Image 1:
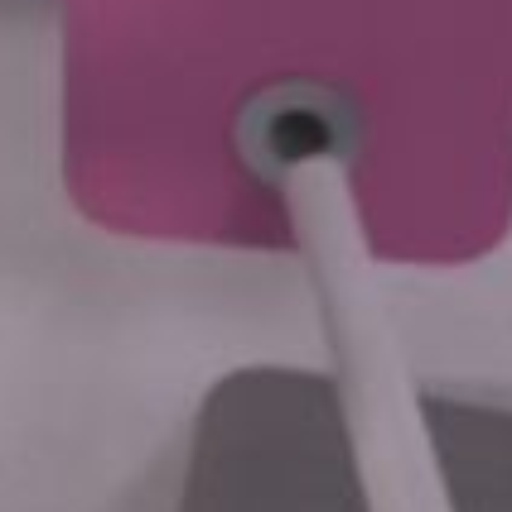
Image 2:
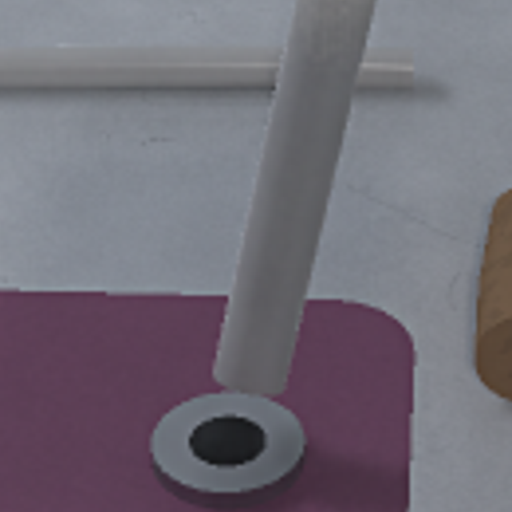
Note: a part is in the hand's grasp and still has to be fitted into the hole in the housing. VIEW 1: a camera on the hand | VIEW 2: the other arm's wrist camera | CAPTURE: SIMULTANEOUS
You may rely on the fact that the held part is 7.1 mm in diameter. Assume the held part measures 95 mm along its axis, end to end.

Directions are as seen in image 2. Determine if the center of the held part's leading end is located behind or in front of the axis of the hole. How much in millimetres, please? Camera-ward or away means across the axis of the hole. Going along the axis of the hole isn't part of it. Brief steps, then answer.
Image 2: tip at (249, 380), hole at (227, 440)
Image 1: tip at (313, 179), hole at (298, 137)
Let g be the gap along the axis, d the offset away from image 2's camera, and s the offset to the right in image 2
s ≈ 2.2 mm
In image 2 it looks 5.7 mm out along the axis: 0.76 g + 0.65 d = 5.7
In image 1 it looks 2.4 mm across the axis (right is positive): 0.98 d + 0.19 s = 2.4
Solving: g = 5.8 mm, d = 2.0 mm
Final answer: behind, 2.0 mm
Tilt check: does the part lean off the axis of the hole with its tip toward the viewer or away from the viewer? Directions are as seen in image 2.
toward
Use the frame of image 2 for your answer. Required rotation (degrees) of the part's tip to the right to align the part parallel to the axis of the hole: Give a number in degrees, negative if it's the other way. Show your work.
Tip at (249, 380)
30 mm back along its center line: (316, 83)
If it were straight, that would be at (242, 113)
The difference has a component of 77.1 px to the right
At about 11.3 px/mm, that's 77.1 / 11.3 = 6.8 mm
Its rear end leans asin(6.8 / 30) = 13° that way, so its tip points to the left
Final answer: +13
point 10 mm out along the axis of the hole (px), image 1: (291, 181)
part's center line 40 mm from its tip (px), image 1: (398, 468)
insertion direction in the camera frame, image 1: [0.08, -0.42, 0.90]
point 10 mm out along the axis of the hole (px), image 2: (224, 360)
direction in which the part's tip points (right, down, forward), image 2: [-0.22, 0.84, 0.49]
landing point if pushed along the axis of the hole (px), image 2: (250, 426)
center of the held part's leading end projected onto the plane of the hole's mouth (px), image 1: (316, 153)
